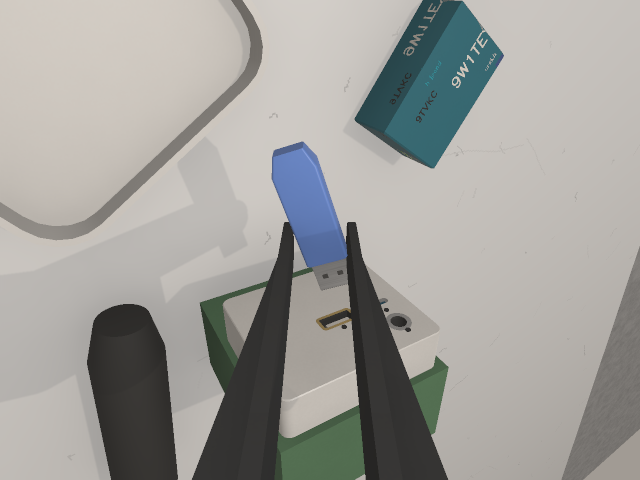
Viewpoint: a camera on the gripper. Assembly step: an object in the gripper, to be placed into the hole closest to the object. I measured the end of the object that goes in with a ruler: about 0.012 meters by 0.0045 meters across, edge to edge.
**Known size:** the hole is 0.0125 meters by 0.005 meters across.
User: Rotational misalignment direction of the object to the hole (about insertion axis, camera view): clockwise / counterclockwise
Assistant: clockwise

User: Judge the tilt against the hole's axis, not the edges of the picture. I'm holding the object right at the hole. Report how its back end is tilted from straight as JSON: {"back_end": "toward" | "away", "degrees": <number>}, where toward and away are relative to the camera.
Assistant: {"back_end": "toward", "degrees": 2.2}

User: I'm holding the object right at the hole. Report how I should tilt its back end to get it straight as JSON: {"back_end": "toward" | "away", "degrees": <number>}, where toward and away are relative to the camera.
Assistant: {"back_end": "away", "degrees": 2.2}

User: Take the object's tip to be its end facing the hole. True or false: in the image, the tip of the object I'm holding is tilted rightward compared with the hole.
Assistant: True

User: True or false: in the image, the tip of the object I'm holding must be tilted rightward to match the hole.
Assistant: False
